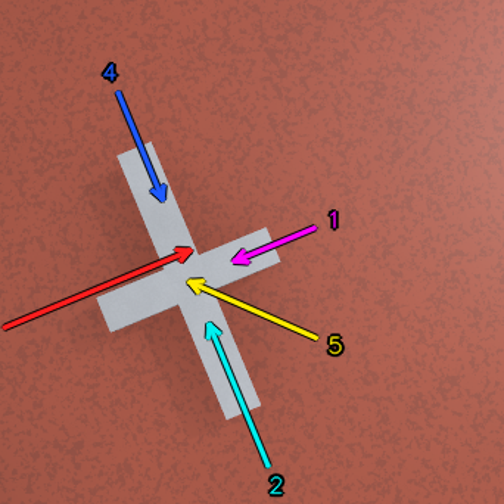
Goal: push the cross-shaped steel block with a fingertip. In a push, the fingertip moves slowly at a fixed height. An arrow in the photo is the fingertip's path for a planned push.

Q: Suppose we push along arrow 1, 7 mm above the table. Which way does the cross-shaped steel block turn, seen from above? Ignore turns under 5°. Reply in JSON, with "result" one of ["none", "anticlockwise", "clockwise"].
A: {"result": "none"}
